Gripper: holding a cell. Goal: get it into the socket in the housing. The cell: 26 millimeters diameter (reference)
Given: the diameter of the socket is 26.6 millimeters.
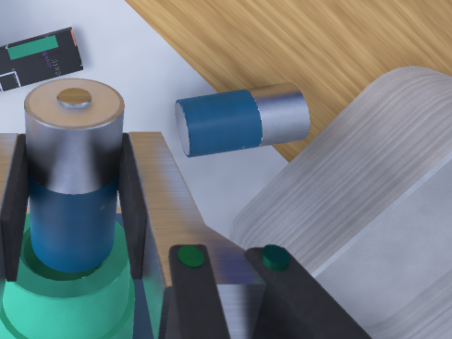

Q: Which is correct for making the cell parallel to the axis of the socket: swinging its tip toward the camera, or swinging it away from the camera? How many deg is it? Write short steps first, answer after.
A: If it were straight, the cell would be seen about 50° from end-on
It's seen about 41° from end-on
Its rear end leans 50 - 41 = 9° toward the camera, so its tip points away from the camera
=> 9 deg toward
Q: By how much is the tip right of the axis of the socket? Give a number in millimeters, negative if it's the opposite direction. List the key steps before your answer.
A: Tip at [72, 236], socket at [65, 244]
Gap along the axis ≈ 3.7 mm
Pushed straight in, it lands at [72, 246]
Its miss has a component of 7.5 px right
Scale that way ≈ 3.14 px/mm
Offset = 7.5 / 3.14 = 2.4 mm
=> +2.4
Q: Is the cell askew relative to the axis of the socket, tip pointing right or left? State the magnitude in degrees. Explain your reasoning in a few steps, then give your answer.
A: Tip at [72, 236]
50 mm back along its center line: [74, 100]
If it were straight, that would be at [71, 88]
The difference has a component of 2.4 px right
At about 3.74 px/mm, that's 2.4 / 3.74 = 0.6 mm
Its rear end leans asin(0.6 / 50) = 1° that way, so its tip points left
=> 1 deg left
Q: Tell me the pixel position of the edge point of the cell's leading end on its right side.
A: [113, 236]
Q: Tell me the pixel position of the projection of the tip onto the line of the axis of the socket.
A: [65, 234]
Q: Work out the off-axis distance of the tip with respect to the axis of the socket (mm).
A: 2.6
